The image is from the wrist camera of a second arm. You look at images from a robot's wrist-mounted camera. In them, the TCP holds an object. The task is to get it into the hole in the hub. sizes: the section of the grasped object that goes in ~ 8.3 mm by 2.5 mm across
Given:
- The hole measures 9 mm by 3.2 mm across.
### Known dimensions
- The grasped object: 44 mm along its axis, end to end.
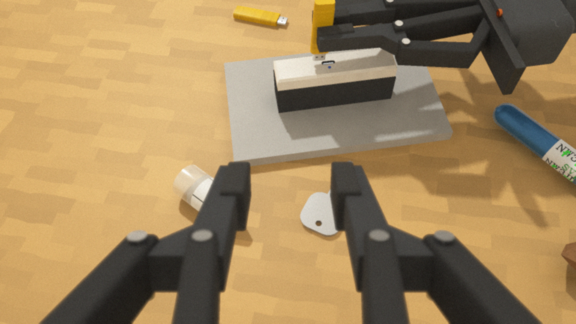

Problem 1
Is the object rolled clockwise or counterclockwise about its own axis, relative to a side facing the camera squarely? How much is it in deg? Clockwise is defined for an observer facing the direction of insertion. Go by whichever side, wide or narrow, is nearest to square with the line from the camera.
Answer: Counterclockwise, 15°
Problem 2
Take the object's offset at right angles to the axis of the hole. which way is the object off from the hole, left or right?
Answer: left
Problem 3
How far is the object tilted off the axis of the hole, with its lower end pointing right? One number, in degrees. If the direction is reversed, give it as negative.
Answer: -3
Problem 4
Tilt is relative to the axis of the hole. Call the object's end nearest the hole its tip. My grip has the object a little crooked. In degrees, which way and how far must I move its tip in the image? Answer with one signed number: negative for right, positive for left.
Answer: -3°
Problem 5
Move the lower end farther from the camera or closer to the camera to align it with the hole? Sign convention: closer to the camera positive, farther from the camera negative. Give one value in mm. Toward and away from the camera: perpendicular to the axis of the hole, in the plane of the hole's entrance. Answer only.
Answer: -0.8
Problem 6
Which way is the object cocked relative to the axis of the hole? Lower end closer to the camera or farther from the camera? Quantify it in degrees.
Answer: Closer, 4°
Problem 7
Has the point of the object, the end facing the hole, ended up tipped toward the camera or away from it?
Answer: Toward the camera
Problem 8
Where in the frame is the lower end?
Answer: [318, 59]
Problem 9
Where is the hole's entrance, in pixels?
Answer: [328, 62]
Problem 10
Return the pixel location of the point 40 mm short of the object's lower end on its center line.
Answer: [324, 7]
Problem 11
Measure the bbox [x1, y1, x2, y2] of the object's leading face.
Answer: [312, 58, 325, 61]
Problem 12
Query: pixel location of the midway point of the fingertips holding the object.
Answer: [315, 31]
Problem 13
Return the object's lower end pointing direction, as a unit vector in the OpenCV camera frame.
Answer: [-0.03, 0.59, 0.80]
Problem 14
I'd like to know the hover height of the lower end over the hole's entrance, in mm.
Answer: 3.0 mm
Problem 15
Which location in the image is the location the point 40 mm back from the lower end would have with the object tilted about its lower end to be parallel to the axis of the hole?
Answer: [320, 10]
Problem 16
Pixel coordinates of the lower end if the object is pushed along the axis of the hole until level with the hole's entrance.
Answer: [318, 62]
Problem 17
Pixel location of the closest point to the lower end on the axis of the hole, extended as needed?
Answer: [328, 59]
